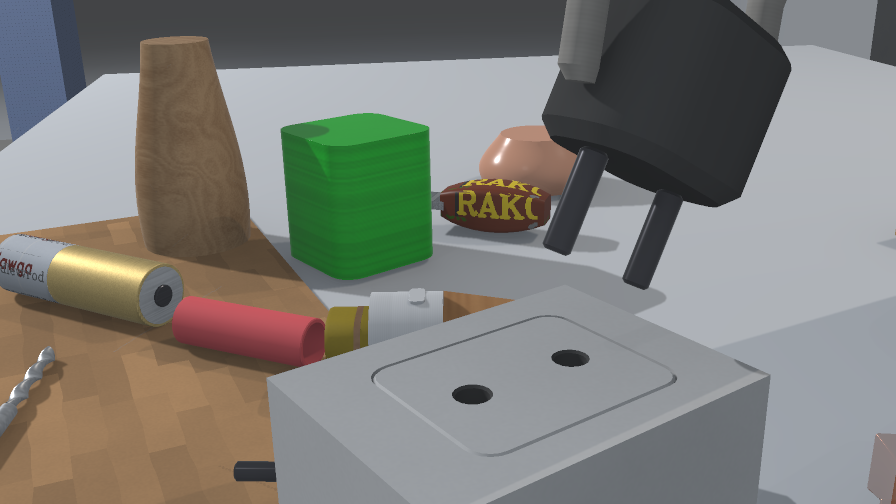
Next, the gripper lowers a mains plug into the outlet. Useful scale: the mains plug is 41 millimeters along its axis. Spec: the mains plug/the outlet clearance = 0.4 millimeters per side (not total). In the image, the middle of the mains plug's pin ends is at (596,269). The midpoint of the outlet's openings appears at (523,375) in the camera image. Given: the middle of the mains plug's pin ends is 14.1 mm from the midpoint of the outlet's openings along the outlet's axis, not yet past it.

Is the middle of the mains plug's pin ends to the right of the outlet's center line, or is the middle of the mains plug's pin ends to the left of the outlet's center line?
right
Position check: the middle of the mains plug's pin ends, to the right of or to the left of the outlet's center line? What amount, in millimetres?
10.6 mm right
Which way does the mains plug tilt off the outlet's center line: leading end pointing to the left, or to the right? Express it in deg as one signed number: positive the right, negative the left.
-20
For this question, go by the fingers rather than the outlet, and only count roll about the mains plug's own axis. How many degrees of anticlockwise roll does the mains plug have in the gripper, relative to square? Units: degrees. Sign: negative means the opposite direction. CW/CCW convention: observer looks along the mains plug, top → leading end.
-2
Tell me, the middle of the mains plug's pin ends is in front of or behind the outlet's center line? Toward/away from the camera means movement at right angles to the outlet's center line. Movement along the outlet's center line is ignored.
behind
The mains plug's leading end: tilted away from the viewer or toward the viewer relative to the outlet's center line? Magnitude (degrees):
22° toward
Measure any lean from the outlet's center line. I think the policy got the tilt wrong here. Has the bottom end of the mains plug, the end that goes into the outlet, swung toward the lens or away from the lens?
toward
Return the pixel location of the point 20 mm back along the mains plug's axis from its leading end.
(645,147)
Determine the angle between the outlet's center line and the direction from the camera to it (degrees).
62
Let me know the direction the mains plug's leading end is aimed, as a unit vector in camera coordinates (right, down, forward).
[-0.37, 0.93, 0.01]
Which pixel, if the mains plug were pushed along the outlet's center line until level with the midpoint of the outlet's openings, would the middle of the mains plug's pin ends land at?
(593,353)
